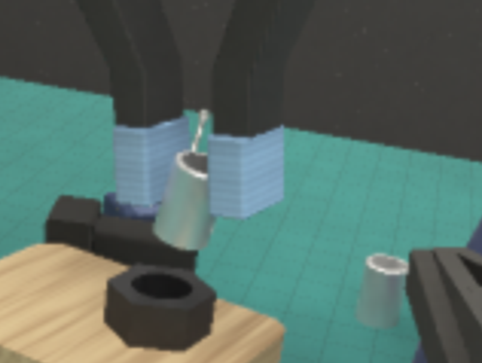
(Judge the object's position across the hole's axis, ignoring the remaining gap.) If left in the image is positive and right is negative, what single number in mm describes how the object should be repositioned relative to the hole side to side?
+3 mm

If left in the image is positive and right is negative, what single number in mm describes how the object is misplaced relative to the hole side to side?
-3 mm

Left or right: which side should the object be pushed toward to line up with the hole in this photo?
left

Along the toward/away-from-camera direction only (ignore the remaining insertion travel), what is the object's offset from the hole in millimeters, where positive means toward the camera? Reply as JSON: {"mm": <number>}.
{"mm": -5}

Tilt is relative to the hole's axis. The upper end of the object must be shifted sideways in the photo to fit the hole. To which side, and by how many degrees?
Left, 10°

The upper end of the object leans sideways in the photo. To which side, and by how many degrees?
Right, 10°

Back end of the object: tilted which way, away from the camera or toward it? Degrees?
Toward the camera, 5°

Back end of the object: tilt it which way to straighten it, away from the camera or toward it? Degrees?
Away from the camera, 5°

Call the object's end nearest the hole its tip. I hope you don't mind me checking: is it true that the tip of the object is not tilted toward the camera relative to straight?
Yes
